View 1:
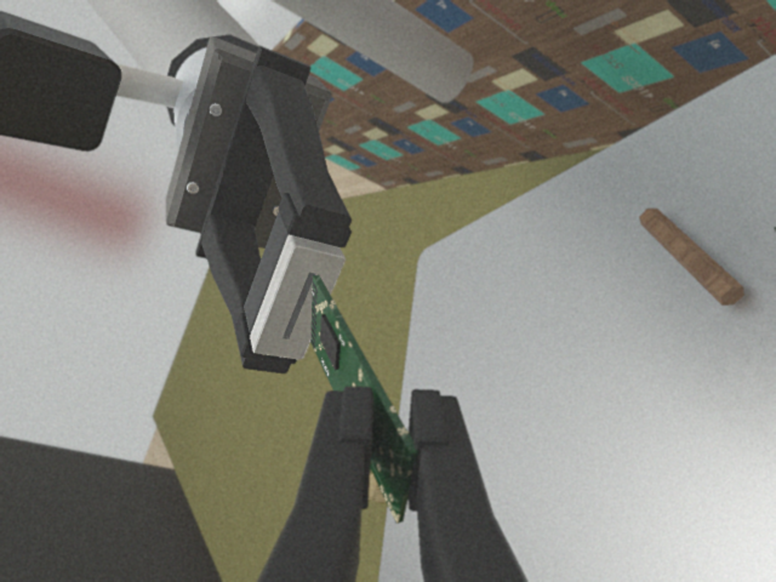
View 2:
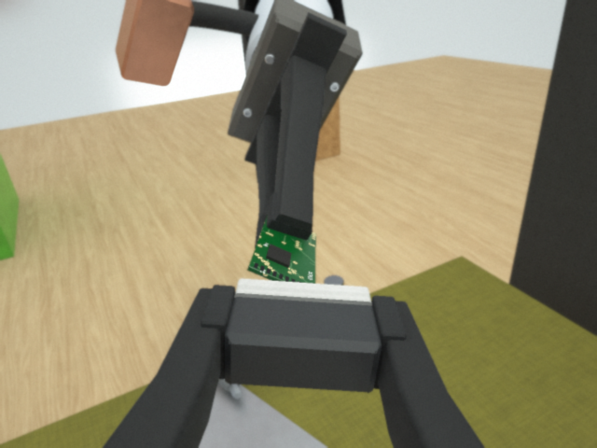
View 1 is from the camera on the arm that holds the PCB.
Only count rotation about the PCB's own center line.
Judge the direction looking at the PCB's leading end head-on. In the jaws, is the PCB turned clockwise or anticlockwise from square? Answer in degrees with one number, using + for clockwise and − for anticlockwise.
-3
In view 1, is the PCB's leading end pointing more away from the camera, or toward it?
away
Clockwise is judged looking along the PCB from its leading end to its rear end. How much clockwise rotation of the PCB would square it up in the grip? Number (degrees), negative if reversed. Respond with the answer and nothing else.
3
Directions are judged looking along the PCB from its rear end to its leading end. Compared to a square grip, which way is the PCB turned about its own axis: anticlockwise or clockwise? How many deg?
3 degrees clockwise
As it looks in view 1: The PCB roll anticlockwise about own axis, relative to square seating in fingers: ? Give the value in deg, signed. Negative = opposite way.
-3
